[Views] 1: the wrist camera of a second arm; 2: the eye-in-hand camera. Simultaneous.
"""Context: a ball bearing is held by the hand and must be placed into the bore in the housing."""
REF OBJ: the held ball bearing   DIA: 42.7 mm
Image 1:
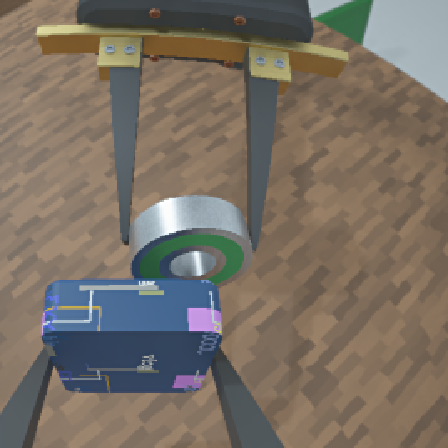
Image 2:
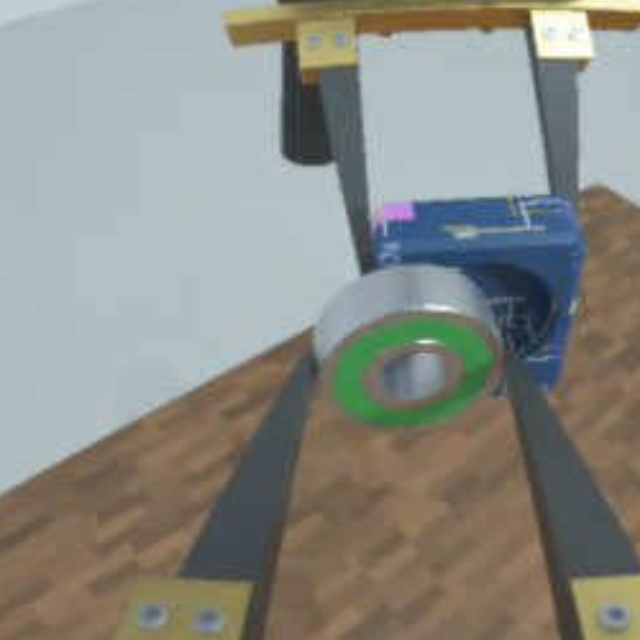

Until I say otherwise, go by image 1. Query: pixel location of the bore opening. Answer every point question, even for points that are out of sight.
(133, 317)

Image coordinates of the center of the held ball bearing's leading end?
(192, 265)

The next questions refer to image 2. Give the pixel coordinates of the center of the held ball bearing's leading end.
(403, 333)

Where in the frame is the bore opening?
(477, 326)

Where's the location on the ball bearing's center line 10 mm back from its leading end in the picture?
(410, 365)

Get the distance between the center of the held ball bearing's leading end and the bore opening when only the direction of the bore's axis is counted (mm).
13.7

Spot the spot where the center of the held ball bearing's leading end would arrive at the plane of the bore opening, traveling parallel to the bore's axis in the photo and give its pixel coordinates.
(399, 294)

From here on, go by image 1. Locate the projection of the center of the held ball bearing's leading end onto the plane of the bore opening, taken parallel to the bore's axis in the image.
(195, 300)

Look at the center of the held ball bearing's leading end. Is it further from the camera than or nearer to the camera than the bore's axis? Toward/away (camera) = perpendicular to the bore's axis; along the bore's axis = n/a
Nearer

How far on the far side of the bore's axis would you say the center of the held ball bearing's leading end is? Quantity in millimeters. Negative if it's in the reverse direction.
-11.7

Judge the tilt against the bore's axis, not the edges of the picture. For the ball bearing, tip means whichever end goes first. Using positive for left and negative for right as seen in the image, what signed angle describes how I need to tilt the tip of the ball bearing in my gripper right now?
4.2°

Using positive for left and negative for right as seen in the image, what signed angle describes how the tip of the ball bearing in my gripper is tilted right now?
-4.2°

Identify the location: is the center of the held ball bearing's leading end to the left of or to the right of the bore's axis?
Right

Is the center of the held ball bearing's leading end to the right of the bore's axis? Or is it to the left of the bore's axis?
Right
